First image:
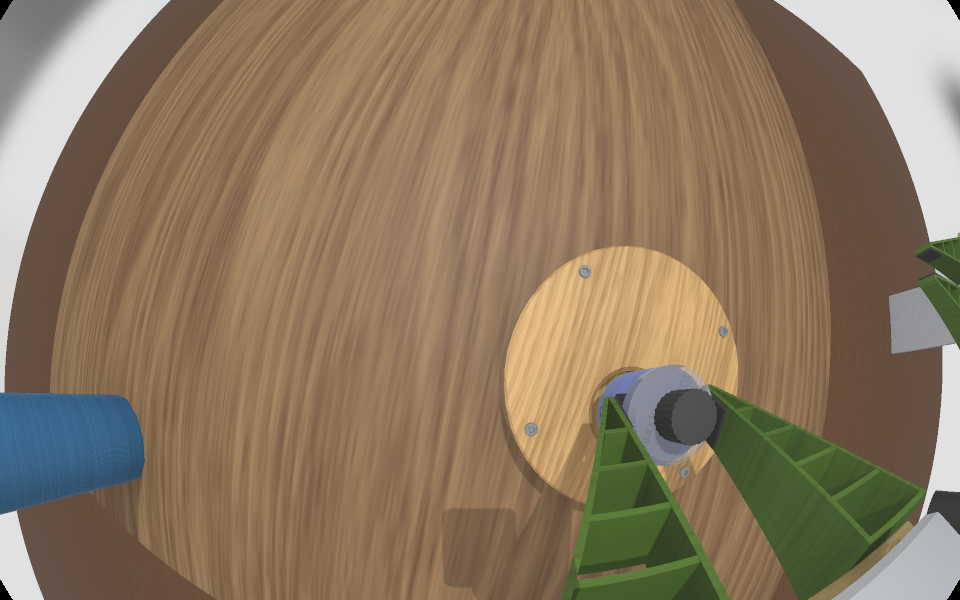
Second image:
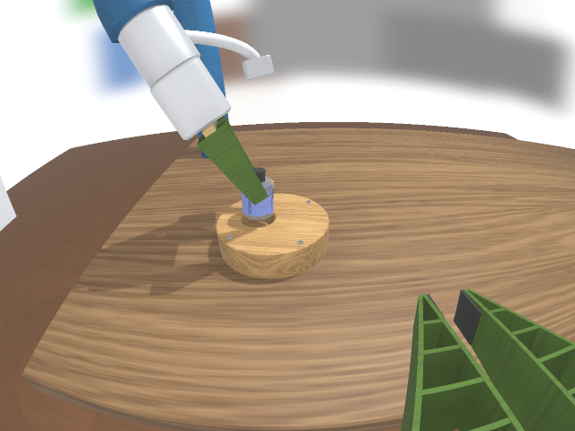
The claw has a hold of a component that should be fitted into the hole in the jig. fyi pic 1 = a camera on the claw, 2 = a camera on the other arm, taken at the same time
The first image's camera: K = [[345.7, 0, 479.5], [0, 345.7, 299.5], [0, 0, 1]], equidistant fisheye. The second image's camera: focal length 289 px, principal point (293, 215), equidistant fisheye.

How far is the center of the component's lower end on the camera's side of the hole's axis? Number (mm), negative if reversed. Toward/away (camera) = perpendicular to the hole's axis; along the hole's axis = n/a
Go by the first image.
+1.1

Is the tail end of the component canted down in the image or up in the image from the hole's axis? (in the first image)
up

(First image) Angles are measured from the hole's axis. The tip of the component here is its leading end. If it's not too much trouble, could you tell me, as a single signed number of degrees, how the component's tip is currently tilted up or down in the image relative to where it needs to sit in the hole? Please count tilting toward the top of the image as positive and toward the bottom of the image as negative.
-3°

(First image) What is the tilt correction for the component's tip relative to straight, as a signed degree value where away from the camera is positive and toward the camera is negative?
-4°
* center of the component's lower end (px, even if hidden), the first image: (631, 411)
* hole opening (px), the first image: (629, 410)
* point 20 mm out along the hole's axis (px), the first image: (650, 415)
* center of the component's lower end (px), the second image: (258, 213)
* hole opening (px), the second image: (258, 217)
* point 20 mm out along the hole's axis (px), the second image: (257, 202)
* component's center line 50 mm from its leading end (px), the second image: (257, 171)
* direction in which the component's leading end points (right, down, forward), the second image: [-0.03, 0.89, 0.46]
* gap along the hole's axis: 4.3 mm
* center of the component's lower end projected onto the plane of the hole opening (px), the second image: (258, 217)
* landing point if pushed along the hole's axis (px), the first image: (627, 410)

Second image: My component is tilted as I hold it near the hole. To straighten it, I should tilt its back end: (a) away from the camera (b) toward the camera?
b
